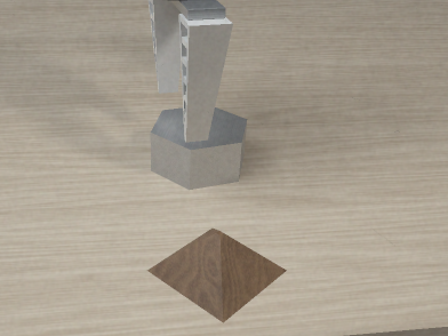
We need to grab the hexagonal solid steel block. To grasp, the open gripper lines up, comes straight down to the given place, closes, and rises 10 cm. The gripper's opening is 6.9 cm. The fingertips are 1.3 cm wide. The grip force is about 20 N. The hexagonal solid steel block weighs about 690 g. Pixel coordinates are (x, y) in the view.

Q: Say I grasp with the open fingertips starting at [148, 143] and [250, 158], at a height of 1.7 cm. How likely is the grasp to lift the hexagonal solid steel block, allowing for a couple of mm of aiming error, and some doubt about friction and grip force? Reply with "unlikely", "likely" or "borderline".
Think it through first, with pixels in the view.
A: Way in: clear.
The fingers overlap it by 1.2 cm from their tips.
Width at the pads: 5.9 cm
Once gripped, the pads press on it head-on.
Weight: about 690 g
Center of mass: [199, 144], 1.2 cm horizontally from the middle of where it's gripped
The pads can hold that.
Answer: likely
